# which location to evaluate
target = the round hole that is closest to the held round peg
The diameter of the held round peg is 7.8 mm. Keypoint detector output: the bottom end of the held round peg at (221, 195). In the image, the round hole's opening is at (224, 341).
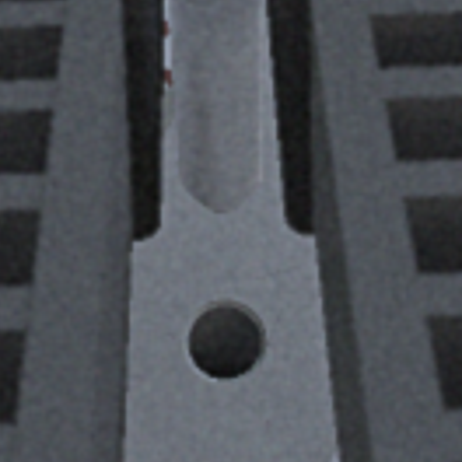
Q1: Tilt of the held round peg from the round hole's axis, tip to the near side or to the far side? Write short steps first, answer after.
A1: Tip at (221, 195)
20 mm back along its center line: (217, 72)
If it were straight, that would be at (220, 115)
The difference has a component of 44.1 px to the far side
At about 11.01 px/mm, that's 44.1 / 11.01 = 4.0 mm
Its top leans asin(4.0 / 20) = 12° that way, so its tip points to the near side
=> Near side
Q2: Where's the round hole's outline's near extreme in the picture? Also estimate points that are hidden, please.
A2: (225, 378)
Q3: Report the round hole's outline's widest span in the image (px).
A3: 74
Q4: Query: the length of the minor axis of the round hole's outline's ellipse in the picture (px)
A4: 73
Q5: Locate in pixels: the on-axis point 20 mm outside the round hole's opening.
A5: (223, 289)
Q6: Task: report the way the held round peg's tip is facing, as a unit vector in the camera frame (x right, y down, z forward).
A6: [0.03, 0.66, 0.75]
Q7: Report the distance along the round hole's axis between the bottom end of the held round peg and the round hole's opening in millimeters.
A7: 52.1 mm
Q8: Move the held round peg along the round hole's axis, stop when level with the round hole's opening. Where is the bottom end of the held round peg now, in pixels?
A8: (224, 349)
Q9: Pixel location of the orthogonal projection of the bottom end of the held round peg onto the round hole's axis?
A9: (221, 185)
